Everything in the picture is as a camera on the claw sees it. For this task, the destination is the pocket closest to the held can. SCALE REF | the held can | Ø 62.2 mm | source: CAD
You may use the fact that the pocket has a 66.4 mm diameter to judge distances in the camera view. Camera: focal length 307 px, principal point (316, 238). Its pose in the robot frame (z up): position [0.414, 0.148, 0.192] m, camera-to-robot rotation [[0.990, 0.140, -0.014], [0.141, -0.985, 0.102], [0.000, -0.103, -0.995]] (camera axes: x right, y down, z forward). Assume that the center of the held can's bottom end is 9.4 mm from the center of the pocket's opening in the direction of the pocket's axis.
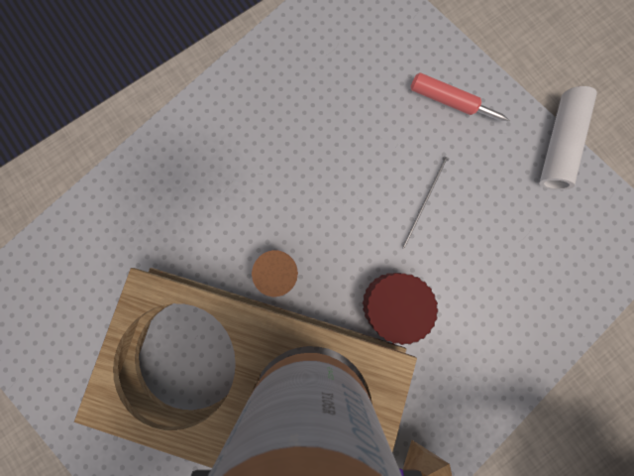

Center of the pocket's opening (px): (310, 410)
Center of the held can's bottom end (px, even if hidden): (309, 415)
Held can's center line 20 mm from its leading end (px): (308, 436)
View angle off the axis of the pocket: 23°
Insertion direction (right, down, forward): [0.00, 0.10, 0.99]
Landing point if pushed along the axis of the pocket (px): (310, 407)
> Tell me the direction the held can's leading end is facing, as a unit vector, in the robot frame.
[0.00, 0.00, -1.00]
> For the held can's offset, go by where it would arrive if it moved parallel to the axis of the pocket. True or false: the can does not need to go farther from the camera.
False
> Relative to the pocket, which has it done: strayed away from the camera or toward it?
toward
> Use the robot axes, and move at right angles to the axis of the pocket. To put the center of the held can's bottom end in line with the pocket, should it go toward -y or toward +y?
-y
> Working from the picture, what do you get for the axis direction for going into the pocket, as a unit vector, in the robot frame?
[0.00, 0.00, -1.00]
